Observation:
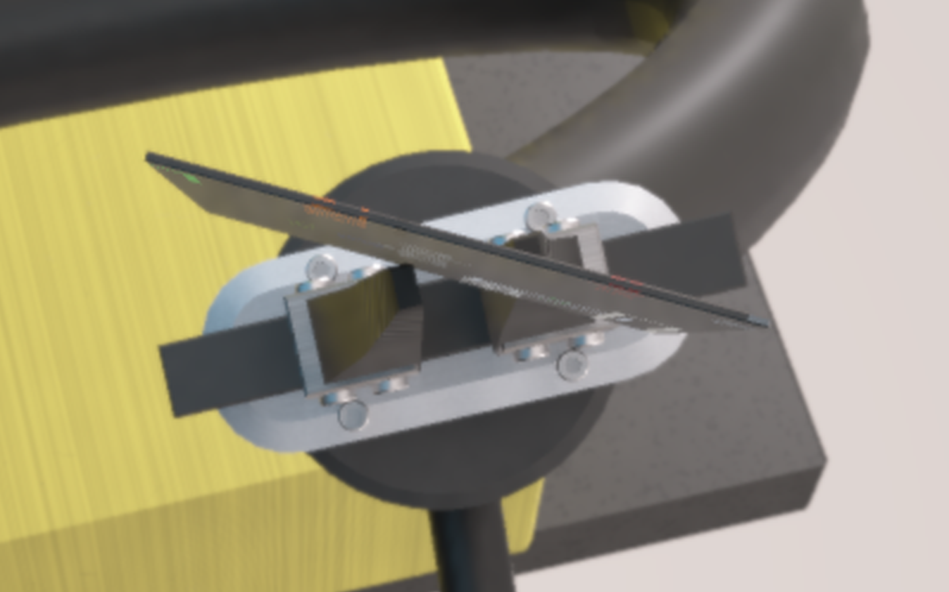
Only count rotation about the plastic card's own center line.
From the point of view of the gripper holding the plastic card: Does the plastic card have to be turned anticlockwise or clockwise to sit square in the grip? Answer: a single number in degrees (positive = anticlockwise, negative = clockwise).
-28.7
